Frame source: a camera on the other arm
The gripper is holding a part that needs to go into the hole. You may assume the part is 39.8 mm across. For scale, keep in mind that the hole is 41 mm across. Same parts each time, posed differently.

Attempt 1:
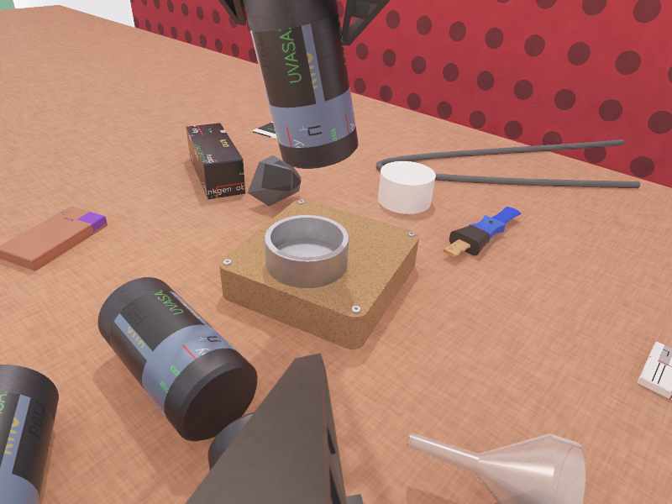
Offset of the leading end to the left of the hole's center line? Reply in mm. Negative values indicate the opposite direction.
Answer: -6.6

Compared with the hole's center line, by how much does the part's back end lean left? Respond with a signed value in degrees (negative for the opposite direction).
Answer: 12

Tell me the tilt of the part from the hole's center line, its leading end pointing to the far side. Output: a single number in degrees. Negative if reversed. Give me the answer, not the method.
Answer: -1

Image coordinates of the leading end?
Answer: [320, 153]

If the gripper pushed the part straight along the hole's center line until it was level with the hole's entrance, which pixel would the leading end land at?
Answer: [318, 232]

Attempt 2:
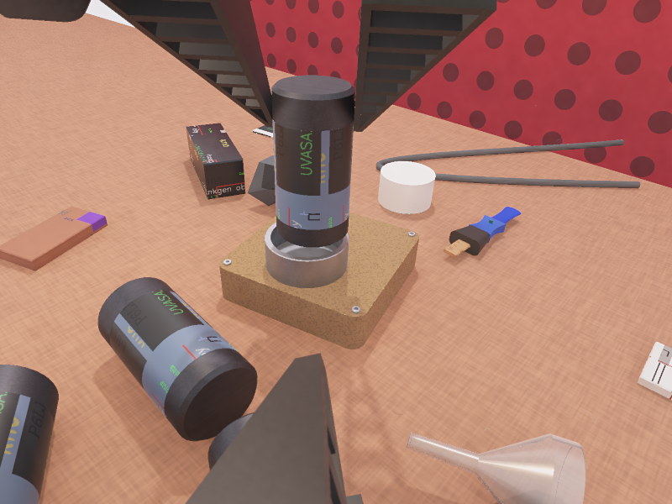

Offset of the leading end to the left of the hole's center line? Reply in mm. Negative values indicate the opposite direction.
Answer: -3.0

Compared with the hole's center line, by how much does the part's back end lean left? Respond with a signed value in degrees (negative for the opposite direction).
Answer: 0

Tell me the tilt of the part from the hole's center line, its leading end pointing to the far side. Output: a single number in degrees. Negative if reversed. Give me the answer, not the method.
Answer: -2

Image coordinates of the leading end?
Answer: [312, 230]

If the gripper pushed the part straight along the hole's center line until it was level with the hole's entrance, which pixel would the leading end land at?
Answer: [312, 236]

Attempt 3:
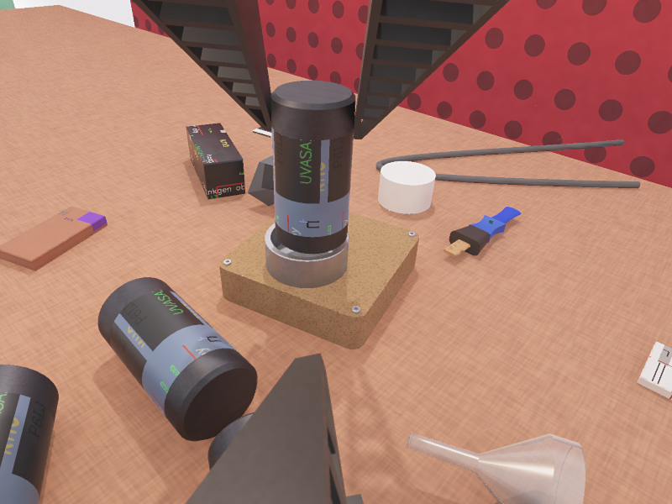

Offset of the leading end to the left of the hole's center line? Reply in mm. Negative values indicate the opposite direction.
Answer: -2.5

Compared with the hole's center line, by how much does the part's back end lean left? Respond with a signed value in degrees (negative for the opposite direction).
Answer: 0

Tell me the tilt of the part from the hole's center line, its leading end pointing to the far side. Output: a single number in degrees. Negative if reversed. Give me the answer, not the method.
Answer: 0

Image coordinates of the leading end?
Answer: [311, 235]

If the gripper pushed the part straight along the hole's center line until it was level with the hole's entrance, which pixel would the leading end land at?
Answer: [311, 238]

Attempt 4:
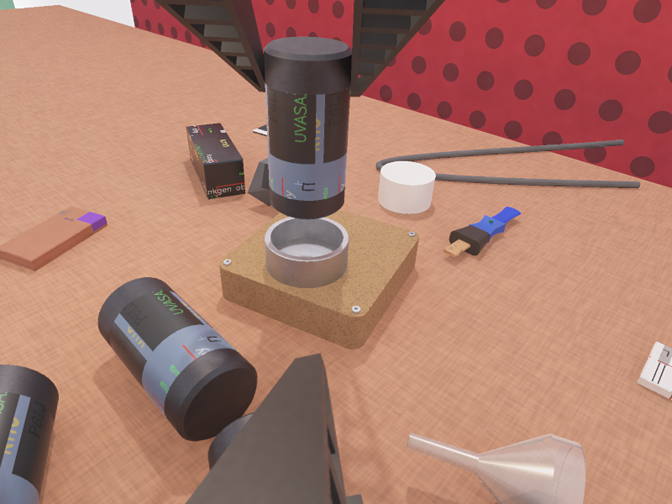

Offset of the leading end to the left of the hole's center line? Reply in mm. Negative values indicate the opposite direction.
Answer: 0.0

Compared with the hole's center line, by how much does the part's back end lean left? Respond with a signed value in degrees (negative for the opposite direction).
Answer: 0

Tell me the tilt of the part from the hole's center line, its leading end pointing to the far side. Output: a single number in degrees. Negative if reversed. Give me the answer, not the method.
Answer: 0

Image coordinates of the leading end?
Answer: [307, 202]

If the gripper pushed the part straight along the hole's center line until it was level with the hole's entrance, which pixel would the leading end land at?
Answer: [307, 236]

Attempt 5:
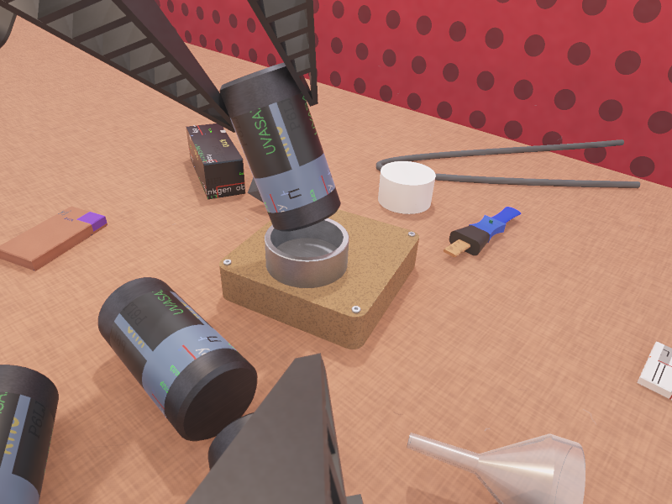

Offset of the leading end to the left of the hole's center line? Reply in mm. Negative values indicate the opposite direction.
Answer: -0.5

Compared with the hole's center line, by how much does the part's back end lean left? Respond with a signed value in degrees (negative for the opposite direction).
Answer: 20

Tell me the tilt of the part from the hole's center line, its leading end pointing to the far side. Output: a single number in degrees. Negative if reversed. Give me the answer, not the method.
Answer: -15

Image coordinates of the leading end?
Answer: [308, 217]

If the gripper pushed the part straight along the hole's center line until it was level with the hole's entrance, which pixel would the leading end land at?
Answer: [307, 232]

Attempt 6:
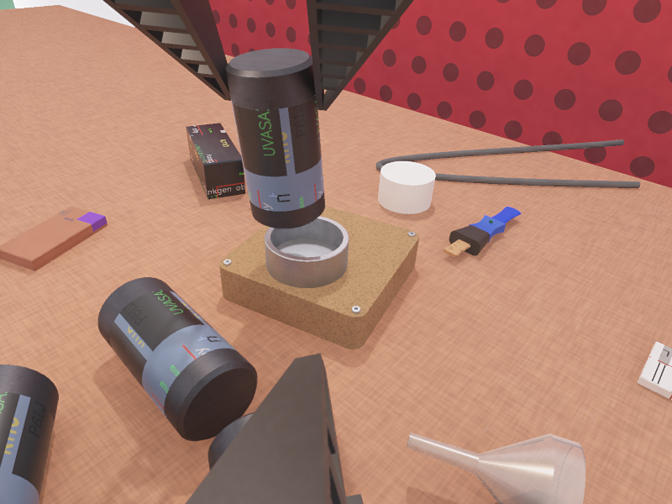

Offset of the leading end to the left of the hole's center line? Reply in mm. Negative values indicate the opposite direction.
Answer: 9.9

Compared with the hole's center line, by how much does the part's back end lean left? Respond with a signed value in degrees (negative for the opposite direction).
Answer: 5

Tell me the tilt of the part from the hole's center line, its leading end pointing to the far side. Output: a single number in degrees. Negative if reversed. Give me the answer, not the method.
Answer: 2

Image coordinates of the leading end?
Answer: [289, 210]

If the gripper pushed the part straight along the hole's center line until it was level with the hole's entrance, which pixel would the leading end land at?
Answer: [289, 235]
